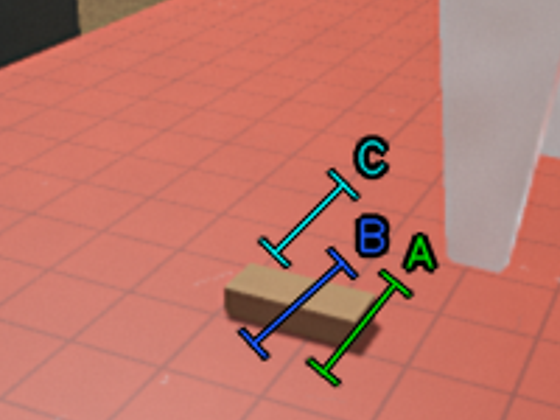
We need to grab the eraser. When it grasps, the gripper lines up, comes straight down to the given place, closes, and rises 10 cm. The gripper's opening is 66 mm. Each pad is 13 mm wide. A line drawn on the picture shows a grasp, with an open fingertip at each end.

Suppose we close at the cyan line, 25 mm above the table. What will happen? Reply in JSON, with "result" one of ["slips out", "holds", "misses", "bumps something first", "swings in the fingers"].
{"result": "misses"}
